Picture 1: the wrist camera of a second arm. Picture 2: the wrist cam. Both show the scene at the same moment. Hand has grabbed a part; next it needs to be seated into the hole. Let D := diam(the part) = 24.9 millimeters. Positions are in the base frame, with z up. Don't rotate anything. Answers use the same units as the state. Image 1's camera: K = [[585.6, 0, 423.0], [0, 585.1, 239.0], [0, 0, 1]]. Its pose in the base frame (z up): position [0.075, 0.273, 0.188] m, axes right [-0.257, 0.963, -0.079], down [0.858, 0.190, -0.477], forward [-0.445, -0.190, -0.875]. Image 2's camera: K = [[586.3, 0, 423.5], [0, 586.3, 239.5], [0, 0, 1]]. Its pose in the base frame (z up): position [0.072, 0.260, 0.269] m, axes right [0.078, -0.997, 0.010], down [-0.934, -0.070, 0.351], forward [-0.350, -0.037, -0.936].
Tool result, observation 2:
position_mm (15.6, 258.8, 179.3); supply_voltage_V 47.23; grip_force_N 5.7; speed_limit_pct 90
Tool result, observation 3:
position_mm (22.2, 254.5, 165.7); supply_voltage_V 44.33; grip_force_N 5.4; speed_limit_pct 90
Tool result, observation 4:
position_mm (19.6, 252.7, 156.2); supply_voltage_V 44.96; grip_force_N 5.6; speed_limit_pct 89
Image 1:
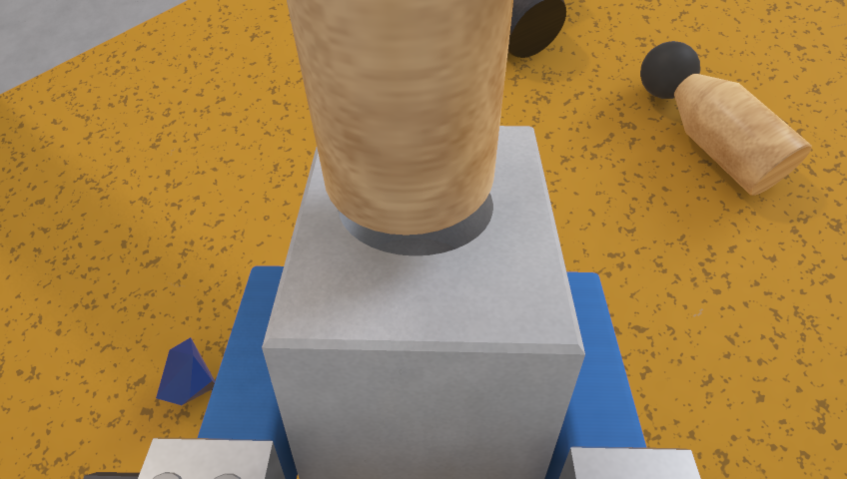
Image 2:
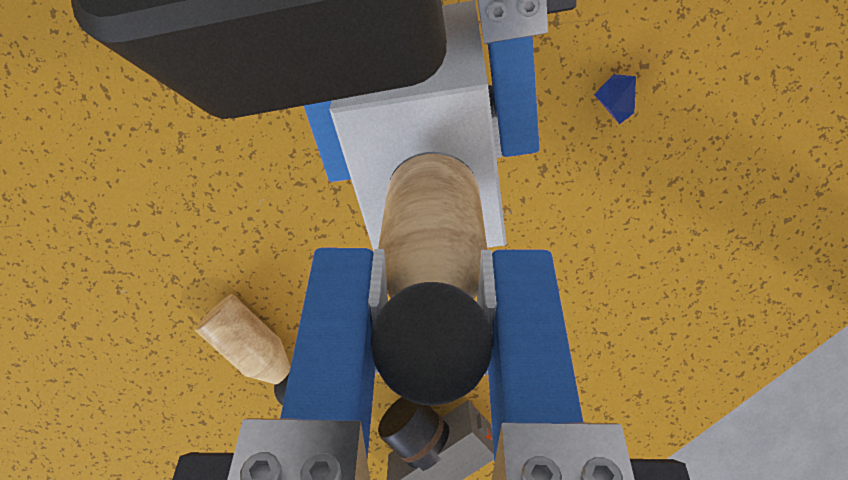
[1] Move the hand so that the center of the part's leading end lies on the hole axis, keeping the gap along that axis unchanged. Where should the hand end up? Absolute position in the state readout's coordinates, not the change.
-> (15.3, 252.4, 154.7)
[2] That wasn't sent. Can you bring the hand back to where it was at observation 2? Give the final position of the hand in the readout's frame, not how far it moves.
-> (15.6, 258.8, 179.3)
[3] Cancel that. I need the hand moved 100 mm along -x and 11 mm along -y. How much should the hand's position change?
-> (-100.0, -11.0, 0.0)
